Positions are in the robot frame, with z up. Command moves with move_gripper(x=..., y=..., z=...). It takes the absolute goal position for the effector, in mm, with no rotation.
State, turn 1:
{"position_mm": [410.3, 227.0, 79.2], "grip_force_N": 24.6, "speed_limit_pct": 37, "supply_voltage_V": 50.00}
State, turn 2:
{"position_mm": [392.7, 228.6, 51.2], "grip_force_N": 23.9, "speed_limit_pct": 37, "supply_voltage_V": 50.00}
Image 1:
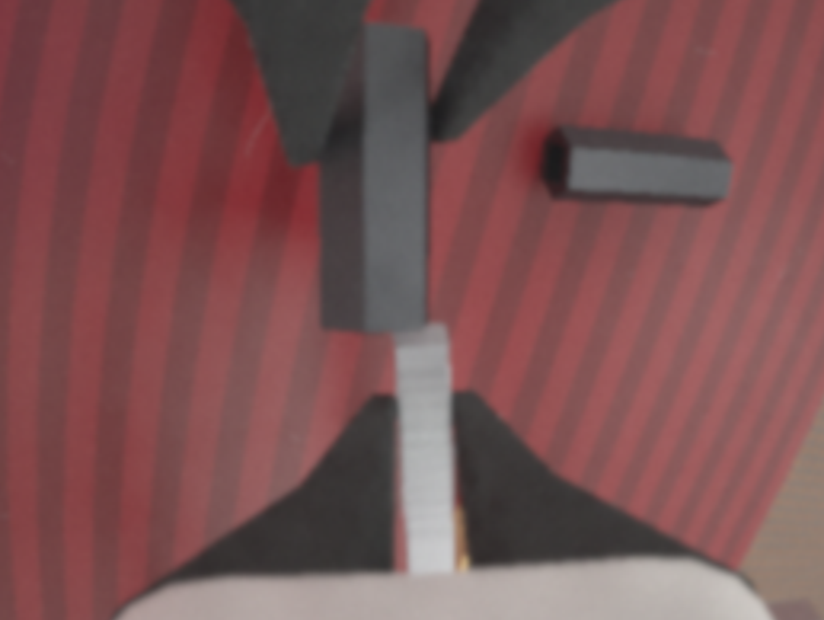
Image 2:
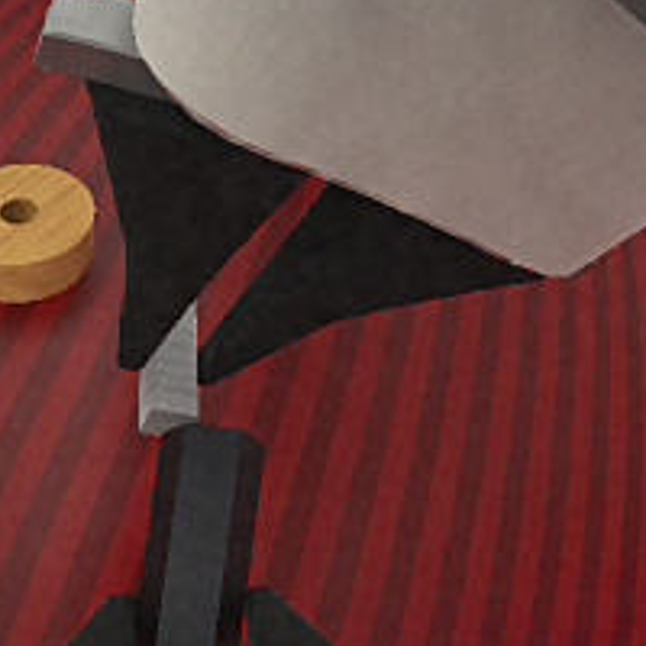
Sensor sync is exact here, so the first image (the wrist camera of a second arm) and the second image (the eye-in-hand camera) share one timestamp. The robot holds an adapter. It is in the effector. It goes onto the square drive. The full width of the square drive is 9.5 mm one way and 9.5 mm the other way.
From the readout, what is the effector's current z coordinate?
51.2
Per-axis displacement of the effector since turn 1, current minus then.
[-17.6, 1.6, -28.0]
